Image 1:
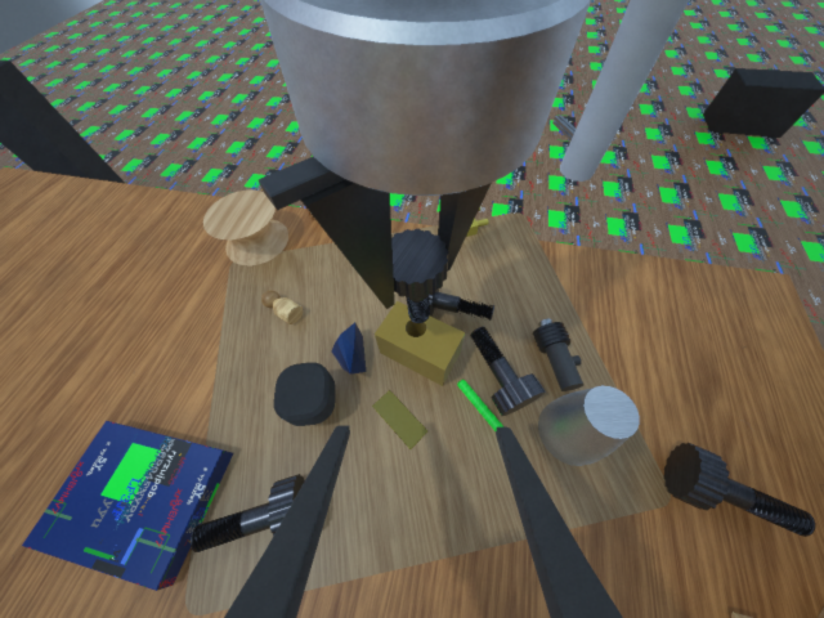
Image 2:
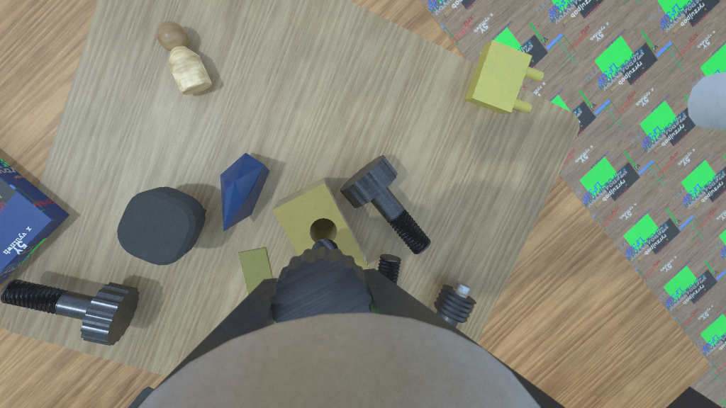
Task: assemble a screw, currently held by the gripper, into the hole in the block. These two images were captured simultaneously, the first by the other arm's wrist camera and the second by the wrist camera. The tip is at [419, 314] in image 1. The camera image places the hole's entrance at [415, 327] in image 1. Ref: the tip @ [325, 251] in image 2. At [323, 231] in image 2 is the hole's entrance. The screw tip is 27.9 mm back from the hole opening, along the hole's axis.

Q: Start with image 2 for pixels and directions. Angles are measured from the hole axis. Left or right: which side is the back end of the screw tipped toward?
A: Left

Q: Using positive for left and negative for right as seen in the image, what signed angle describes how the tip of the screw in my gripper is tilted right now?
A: -2°

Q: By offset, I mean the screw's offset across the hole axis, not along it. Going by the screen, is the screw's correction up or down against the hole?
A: The correction is up on the screen.

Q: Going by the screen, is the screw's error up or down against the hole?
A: The error is down on the screen.

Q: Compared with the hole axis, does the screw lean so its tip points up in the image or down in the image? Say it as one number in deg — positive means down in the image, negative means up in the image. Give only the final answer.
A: -1

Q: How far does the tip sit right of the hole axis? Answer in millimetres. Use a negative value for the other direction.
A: +0.6

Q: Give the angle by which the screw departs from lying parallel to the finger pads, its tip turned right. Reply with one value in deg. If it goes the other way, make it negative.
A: +3
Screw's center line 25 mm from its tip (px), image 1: [417, 296]
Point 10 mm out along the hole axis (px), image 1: [415, 321]
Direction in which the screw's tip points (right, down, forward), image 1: [0.06, 0.49, 0.87]
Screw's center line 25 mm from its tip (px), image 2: [324, 266]
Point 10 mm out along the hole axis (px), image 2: [323, 235]
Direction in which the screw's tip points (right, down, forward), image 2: [-0.08, -0.17, 0.98]
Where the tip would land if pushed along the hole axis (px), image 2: [324, 239]
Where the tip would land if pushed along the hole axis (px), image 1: [419, 331]

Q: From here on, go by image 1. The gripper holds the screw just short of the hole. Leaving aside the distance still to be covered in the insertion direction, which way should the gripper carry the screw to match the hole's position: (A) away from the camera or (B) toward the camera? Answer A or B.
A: A
